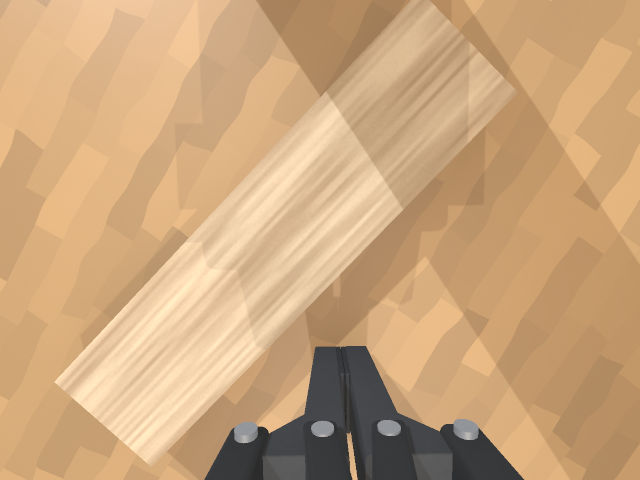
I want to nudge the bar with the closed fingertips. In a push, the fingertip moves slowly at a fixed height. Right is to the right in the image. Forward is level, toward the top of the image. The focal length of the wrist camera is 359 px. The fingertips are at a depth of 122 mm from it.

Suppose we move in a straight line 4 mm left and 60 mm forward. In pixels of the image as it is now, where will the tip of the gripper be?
(328, 193)

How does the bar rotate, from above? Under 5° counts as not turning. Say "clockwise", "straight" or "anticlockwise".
anticlockwise

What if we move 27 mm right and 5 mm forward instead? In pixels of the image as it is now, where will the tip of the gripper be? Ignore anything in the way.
(421, 355)
